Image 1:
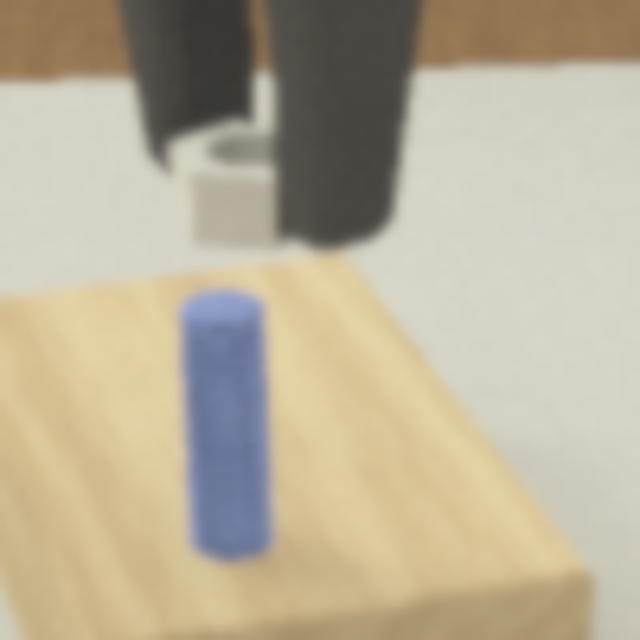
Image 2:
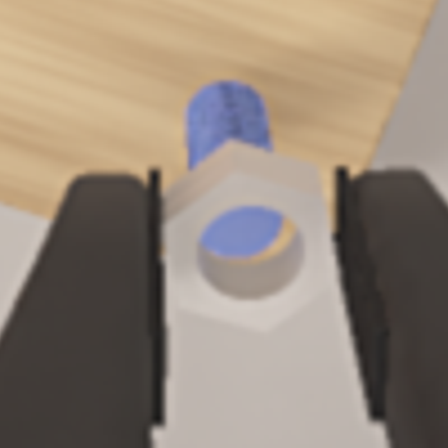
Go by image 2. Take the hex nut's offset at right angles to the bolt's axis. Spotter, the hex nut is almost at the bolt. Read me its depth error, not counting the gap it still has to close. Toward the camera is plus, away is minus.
+3.5 mm
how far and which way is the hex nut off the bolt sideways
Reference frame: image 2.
0.7 mm right
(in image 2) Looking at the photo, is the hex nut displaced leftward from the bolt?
No
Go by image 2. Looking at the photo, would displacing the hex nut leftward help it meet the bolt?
Yes
